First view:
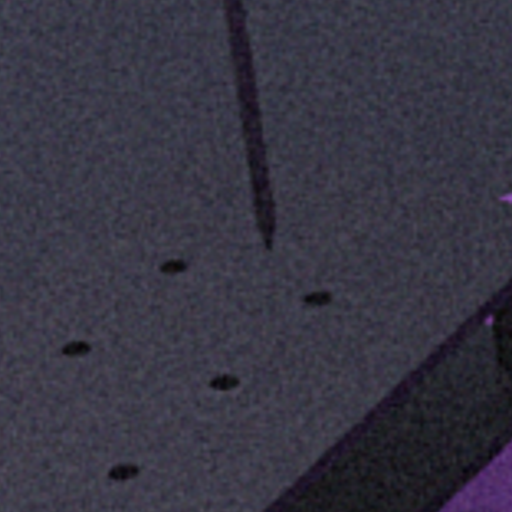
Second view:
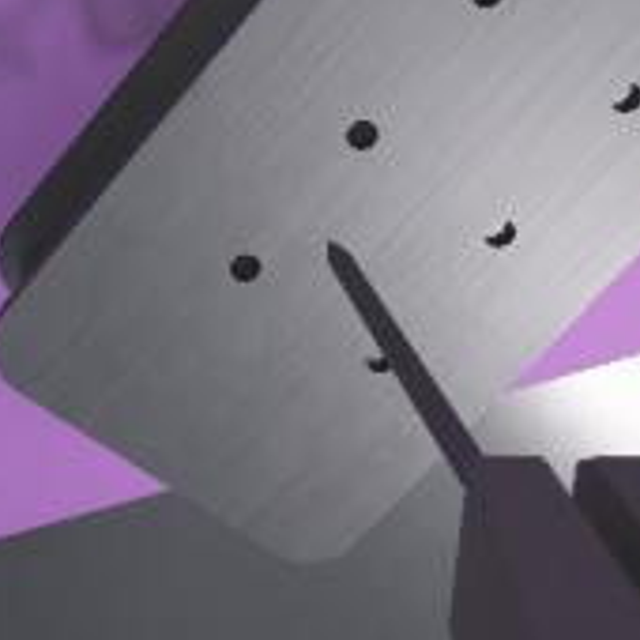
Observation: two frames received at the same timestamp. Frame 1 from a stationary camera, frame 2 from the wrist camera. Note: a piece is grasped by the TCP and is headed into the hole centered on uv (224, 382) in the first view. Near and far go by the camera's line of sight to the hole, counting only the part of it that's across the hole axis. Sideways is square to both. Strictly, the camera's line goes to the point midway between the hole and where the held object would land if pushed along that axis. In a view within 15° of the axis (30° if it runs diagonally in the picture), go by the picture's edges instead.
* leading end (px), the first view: [270, 251]
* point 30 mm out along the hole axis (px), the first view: [180, 108]
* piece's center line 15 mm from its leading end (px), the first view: [250, 119]
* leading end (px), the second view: [328, 241]
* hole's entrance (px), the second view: [362, 135]
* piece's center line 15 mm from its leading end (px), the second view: [393, 343]
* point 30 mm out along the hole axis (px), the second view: [514, 337]
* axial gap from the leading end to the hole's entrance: 11 mm
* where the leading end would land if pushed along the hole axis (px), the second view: [293, 176]
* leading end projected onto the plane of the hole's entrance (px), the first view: [285, 352]
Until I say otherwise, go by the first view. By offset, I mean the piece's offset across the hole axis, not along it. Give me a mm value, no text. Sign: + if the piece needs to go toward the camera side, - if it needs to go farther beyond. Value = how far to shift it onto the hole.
4
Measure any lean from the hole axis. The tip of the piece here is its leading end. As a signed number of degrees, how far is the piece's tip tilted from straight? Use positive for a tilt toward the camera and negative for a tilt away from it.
-5°
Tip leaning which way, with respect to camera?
Away from the camera.
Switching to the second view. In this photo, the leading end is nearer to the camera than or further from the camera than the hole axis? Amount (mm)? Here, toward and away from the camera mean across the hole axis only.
0 mm
